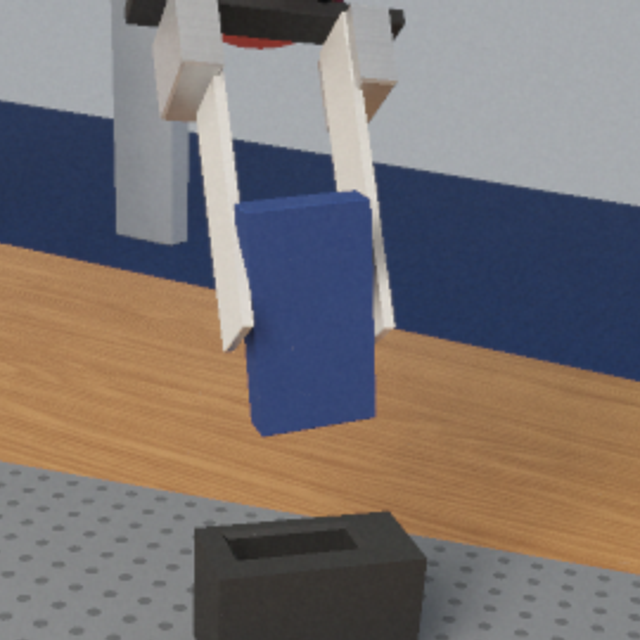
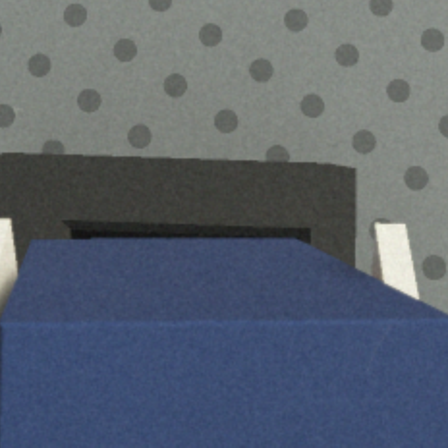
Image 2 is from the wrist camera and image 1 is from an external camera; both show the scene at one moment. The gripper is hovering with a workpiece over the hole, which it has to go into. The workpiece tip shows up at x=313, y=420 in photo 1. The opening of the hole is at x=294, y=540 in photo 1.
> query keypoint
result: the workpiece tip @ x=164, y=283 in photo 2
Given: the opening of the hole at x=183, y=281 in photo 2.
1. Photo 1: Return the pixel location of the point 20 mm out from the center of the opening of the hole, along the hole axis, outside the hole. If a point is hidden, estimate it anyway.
x=297, y=490
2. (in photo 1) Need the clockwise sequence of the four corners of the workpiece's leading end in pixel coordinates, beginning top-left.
x=251, y=423, x=362, y=404, x=376, y=418, x=262, y=438
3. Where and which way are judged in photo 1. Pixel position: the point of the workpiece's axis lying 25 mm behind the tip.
x=310, y=350
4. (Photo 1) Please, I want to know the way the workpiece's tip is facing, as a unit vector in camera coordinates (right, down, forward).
[0.02, 0.86, 0.51]
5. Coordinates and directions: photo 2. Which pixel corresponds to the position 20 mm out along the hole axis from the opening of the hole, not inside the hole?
x=182, y=296
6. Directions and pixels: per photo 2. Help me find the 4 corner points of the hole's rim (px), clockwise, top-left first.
x=69, y=230, x=300, y=238, x=298, y=333, x=65, y=325
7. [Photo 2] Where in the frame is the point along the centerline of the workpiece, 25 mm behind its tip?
x=180, y=309
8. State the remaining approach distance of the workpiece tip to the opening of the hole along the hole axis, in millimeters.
48.6 mm
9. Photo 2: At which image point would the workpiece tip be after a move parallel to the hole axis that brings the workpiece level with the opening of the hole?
x=171, y=250
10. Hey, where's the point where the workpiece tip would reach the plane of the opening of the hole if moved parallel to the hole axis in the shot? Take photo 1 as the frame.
x=306, y=546
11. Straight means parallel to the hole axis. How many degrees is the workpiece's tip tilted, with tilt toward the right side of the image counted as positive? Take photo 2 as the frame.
-6°
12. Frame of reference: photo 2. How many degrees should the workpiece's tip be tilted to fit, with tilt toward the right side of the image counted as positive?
6°
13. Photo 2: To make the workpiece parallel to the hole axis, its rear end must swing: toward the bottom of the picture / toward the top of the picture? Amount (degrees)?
0°
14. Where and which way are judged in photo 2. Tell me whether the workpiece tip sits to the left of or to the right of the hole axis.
Left
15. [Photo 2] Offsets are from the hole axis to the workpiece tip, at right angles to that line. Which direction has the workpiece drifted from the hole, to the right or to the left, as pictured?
It has drifted to the left.
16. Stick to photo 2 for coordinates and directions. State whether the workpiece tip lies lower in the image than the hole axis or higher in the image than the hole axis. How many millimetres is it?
5.9 mm higher
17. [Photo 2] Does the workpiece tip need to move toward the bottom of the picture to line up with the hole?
Yes
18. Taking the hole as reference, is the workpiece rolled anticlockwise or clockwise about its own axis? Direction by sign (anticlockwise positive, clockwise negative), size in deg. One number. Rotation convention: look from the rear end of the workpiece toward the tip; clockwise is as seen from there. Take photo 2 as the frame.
1
